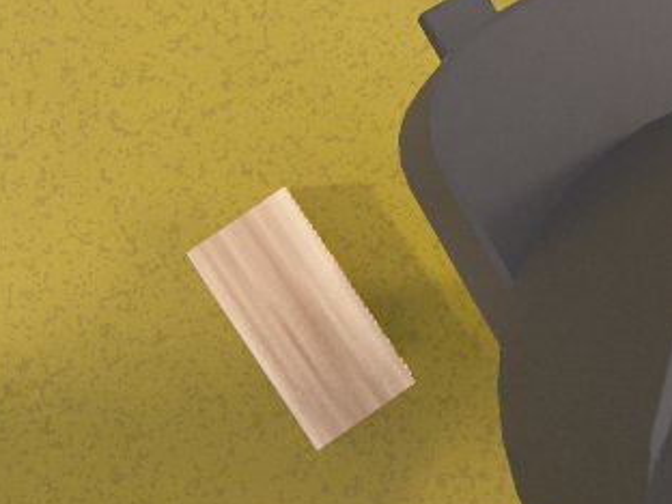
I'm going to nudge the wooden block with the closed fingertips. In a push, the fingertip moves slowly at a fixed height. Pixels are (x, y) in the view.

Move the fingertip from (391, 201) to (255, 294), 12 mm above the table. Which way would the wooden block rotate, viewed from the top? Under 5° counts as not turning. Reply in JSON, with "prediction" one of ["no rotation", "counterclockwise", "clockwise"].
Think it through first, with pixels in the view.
In the view, it goes mostly left.
The center of mass is at (301, 312).
The push's line passes above the center of mass.
Pushing left, above the center of mass, turns it counterclockwise.
Answer: {"prediction": "counterclockwise"}
